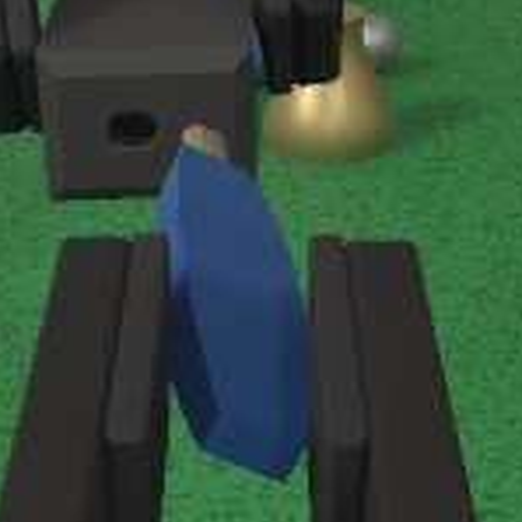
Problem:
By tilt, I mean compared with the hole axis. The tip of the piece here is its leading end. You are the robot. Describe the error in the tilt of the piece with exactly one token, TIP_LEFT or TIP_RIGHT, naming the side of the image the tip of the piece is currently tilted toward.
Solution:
TIP_LEFT
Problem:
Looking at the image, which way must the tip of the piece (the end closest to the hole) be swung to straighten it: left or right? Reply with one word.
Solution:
right
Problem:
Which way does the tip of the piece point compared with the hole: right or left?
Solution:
Left
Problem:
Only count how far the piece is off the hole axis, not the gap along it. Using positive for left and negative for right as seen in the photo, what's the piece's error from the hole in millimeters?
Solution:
-6.1 mm
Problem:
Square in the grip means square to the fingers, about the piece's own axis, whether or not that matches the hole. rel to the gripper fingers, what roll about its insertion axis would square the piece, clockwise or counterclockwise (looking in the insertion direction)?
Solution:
counterclockwise
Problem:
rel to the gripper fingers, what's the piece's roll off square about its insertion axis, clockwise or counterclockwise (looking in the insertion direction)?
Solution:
clockwise
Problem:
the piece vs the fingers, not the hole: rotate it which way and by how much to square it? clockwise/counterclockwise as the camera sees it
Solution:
counterclockwise, 27°
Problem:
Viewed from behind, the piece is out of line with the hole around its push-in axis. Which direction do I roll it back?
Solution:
Counterclockwise
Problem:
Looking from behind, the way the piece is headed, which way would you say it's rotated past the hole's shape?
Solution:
Clockwise.
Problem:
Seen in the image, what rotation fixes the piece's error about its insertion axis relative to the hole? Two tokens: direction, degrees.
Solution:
anticlockwise 29
